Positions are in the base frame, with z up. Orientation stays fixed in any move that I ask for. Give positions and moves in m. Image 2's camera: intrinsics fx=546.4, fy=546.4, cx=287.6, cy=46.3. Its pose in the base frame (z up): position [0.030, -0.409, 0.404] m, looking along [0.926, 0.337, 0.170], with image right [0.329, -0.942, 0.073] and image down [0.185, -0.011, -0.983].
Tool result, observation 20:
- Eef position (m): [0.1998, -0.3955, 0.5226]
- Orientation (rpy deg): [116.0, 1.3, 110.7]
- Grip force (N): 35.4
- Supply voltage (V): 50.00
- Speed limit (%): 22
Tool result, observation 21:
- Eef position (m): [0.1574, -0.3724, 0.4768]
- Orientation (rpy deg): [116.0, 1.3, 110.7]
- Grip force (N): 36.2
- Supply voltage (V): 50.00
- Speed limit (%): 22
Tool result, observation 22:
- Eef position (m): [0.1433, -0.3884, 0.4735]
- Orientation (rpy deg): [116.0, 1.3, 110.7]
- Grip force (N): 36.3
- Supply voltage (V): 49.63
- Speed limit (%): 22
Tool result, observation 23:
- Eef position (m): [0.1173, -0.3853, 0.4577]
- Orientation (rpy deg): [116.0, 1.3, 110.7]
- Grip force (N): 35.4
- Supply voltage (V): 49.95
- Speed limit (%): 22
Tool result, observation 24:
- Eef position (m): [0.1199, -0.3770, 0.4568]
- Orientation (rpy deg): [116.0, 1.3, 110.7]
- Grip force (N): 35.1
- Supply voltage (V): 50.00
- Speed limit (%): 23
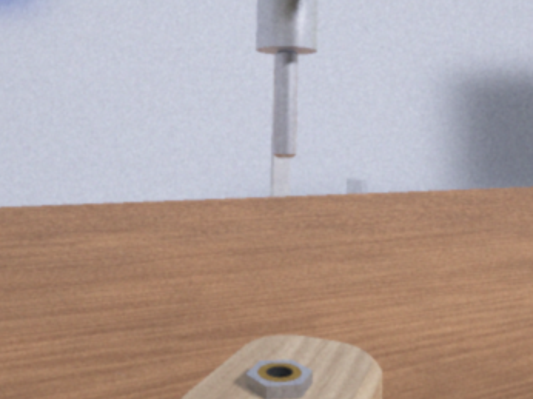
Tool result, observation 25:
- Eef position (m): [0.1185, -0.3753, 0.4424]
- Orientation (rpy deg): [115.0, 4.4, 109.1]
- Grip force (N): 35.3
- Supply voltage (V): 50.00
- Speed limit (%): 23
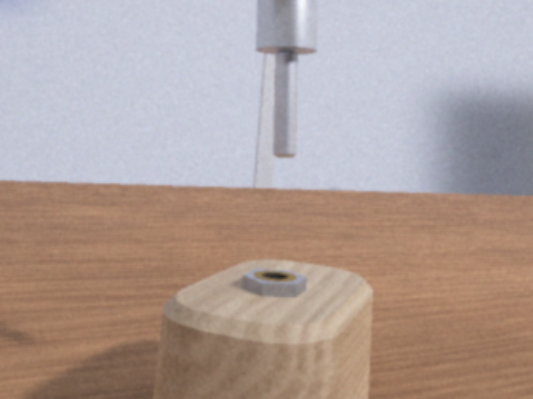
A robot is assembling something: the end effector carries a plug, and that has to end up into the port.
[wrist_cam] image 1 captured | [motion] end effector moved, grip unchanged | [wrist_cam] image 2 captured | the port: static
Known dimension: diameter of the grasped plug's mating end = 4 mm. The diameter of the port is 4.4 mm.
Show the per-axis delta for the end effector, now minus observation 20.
[-0.0813, 0.0202, -0.0802]
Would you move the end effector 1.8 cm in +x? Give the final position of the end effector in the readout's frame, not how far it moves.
[0.1365, -0.3753, 0.4424]
